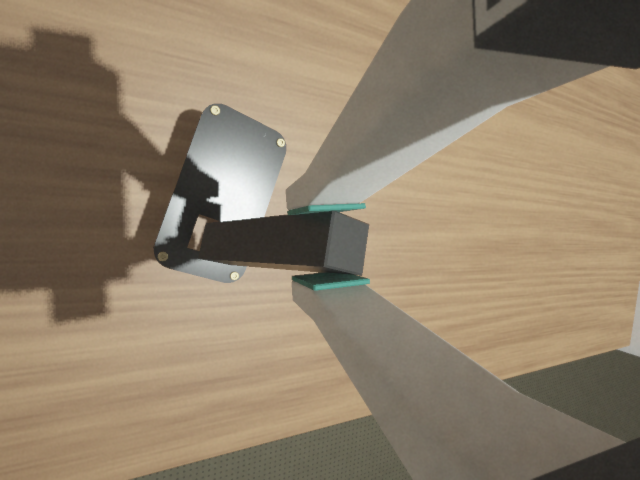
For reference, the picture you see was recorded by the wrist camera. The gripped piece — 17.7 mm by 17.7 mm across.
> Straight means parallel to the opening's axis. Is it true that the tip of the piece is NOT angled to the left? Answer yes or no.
no
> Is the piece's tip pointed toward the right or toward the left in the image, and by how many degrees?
Toward the left, 14°
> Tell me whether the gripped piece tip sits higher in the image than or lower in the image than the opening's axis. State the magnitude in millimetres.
lower, 2 mm
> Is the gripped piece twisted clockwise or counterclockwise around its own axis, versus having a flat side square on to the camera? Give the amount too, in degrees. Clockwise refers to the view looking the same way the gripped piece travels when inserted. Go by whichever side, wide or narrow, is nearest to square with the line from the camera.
clockwise, 12 degrees
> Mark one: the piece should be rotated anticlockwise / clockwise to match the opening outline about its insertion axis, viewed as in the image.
clockwise
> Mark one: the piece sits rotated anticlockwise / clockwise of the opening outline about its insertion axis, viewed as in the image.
anticlockwise
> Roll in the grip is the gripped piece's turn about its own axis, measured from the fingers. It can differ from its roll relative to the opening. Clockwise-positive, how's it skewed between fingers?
+17°
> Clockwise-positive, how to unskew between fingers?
-17°
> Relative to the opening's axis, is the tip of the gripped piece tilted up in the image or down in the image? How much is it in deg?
down, 6 degrees
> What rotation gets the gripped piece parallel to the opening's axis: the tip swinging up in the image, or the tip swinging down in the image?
up
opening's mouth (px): [210, 236]
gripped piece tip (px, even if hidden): [217, 244]
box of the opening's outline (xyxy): [187, 214, 232, 257]
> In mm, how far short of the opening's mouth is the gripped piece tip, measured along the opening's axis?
Unclear from nearly end-on: roughly 11 to 33 mm. A side view would settle it.
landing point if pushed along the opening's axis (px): [209, 239]
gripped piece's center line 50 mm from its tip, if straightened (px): [247, 261]
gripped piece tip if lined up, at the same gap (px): [219, 240]
